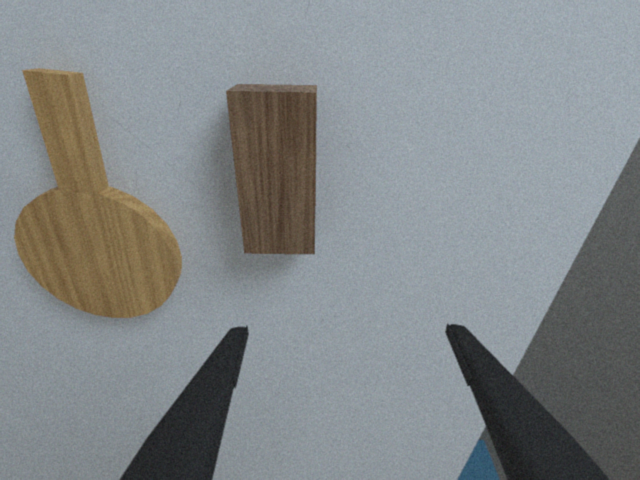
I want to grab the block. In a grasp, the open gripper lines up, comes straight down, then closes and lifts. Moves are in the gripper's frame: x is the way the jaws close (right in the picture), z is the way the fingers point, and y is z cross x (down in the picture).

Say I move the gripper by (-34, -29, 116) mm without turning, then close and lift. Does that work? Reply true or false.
true

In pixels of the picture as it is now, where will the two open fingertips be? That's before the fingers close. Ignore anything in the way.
(224, 177) and (351, 175)

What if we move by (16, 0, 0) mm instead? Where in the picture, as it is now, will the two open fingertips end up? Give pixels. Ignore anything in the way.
(283, 329) and (481, 327)

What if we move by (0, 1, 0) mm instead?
(248, 331) and (445, 329)

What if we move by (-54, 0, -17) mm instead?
(108, 361) and (324, 359)

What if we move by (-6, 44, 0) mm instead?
(247, 392) and (420, 391)

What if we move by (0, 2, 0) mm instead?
(248, 332) and (445, 330)

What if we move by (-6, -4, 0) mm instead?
(234, 323) and (434, 321)

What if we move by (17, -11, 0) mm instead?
(285, 310) and (490, 308)

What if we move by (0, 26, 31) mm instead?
(263, 322) and (420, 320)
